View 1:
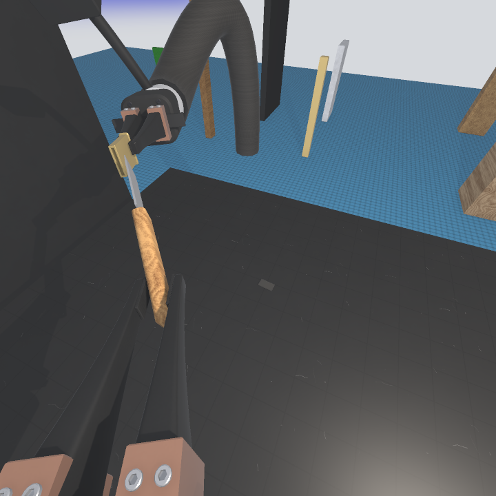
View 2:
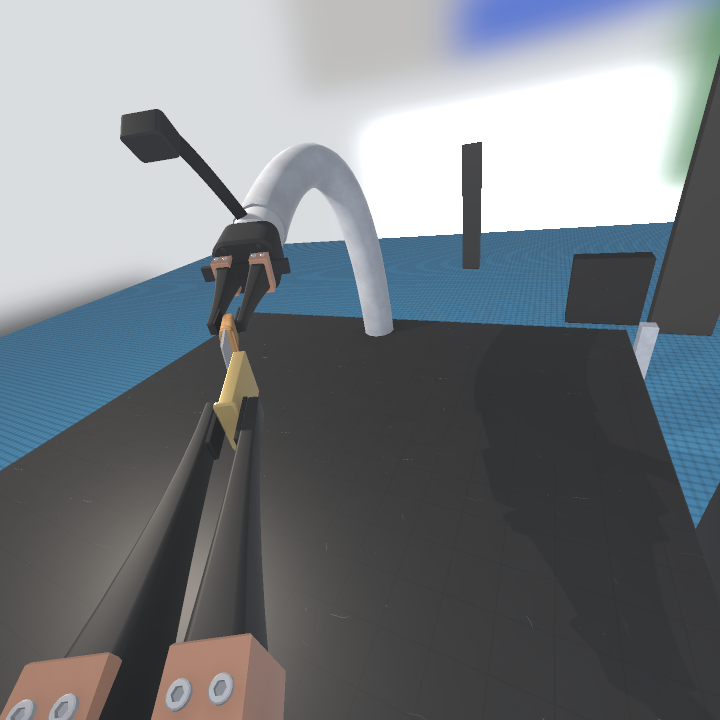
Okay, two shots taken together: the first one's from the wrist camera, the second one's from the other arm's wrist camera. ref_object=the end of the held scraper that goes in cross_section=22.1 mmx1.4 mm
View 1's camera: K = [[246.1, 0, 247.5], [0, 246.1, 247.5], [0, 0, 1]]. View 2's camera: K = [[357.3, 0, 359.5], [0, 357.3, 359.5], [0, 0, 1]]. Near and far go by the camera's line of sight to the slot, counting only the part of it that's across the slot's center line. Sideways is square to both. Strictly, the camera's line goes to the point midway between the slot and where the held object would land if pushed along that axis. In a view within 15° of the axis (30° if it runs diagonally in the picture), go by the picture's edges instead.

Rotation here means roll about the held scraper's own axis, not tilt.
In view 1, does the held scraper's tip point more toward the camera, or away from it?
Away
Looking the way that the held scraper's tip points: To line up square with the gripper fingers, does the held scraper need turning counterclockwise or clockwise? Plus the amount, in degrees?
Counterclockwise, 3°
